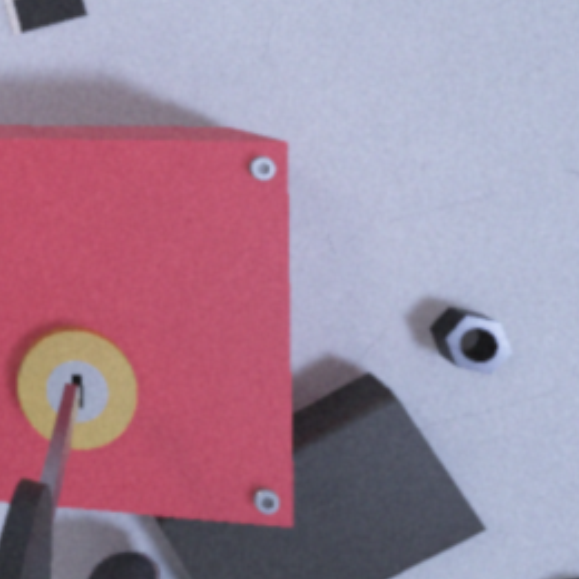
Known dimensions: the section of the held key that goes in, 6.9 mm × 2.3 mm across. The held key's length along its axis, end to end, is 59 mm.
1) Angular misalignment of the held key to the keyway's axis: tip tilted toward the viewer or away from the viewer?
toward
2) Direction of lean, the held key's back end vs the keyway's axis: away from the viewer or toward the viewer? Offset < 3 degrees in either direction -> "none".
away
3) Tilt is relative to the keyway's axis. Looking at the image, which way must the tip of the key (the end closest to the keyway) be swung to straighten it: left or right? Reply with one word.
left
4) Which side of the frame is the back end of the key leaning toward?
Left
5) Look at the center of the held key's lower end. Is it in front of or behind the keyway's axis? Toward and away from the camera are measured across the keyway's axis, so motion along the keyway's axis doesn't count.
in front
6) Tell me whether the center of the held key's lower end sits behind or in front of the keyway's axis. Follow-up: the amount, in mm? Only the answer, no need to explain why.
8 mm in front
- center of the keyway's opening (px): (76, 391)
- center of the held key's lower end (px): (73, 391)
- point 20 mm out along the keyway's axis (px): (87, 448)
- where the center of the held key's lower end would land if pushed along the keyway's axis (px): (67, 353)
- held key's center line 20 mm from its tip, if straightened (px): (85, 456)
